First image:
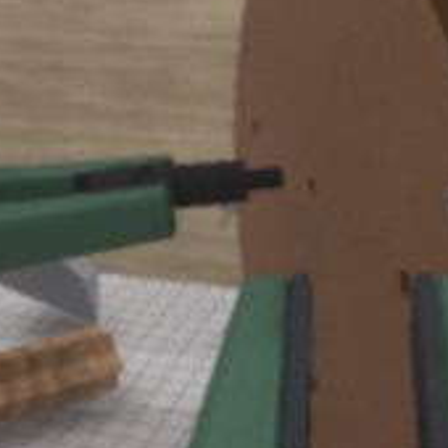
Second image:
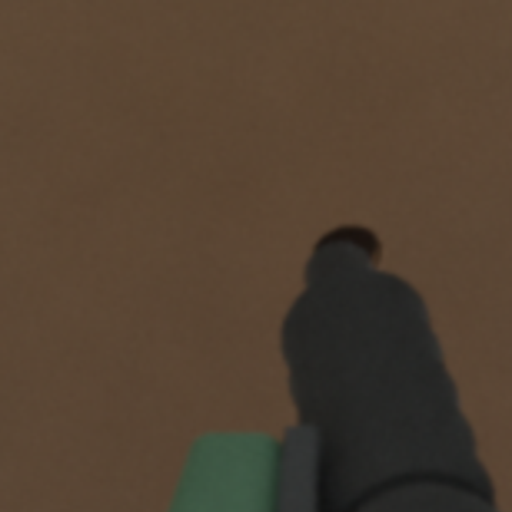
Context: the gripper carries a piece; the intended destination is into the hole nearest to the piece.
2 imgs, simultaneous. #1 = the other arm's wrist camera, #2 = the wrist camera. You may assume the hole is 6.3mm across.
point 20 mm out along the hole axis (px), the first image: (236, 196)
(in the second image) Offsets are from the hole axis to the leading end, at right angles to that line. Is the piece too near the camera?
Yes
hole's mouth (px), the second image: (347, 257)
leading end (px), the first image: (281, 177)
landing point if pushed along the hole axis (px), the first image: (309, 174)
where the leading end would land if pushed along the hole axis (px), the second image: (323, 228)
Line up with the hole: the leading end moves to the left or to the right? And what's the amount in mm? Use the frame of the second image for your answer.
1.2 mm right
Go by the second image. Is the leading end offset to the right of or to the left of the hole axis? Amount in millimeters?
1.2 mm left
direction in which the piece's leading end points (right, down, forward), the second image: [-0.17, -0.38, 0.91]
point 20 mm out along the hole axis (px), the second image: (390, 384)
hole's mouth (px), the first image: (311, 188)
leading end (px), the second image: (337, 270)
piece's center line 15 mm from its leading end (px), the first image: (224, 182)
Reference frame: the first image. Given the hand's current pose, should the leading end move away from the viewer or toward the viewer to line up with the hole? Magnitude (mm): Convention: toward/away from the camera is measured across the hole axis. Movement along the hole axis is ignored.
0.9 mm toward
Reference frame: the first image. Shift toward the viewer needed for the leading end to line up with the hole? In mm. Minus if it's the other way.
0.9
